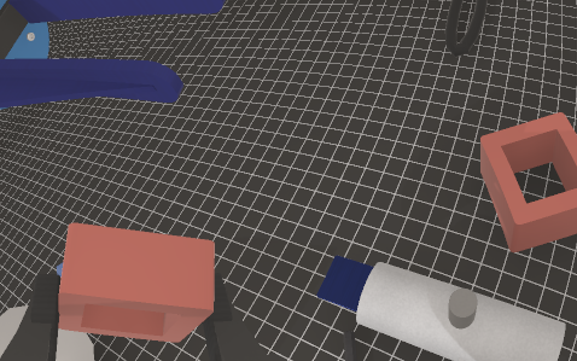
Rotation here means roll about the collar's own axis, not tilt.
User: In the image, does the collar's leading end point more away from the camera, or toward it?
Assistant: away
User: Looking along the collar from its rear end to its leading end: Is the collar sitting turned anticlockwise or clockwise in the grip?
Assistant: clockwise
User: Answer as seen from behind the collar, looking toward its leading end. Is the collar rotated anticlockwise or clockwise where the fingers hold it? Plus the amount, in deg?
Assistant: 5° clockwise
